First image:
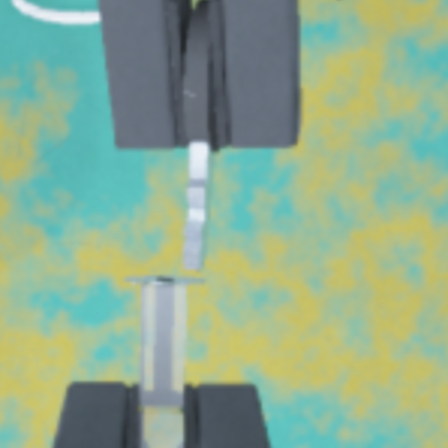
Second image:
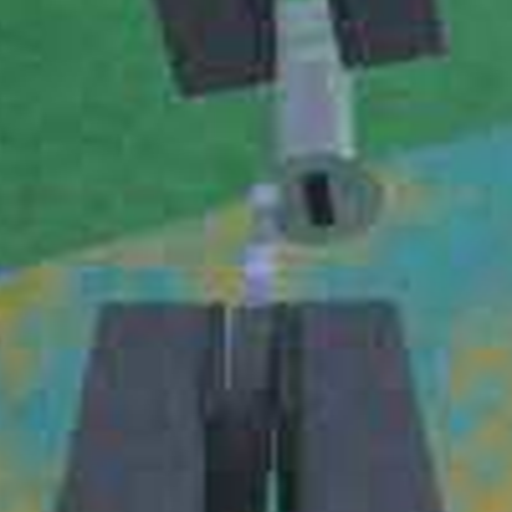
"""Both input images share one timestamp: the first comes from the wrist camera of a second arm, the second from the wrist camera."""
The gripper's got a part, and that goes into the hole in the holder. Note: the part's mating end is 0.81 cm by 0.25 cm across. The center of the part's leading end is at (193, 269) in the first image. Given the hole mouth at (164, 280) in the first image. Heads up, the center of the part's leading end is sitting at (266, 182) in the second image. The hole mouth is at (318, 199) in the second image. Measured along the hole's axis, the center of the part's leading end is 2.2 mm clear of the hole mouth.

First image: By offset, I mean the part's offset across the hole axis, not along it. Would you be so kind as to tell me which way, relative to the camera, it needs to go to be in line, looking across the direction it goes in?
Away from the camera
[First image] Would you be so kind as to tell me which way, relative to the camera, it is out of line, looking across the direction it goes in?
Toward the camera
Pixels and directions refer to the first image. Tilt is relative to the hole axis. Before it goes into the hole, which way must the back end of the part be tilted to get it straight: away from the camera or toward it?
The back end must be tilted 6° toward the camera.
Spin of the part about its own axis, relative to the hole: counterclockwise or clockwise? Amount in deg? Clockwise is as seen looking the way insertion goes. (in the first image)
clockwise, 10°
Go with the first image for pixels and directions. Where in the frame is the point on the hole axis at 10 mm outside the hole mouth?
(165, 219)
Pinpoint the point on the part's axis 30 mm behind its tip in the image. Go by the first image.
(209, 81)
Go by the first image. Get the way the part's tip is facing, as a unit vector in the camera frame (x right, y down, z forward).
[-0.09, 1.00, -0.02]
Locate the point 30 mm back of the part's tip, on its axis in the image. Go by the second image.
(250, 431)
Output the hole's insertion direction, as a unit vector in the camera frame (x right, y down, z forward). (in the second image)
[-0.03, -0.65, 0.76]
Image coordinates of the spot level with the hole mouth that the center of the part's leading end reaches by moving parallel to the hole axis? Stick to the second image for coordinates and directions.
(266, 168)
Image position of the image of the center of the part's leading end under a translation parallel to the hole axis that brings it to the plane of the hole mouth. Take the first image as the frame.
(193, 283)
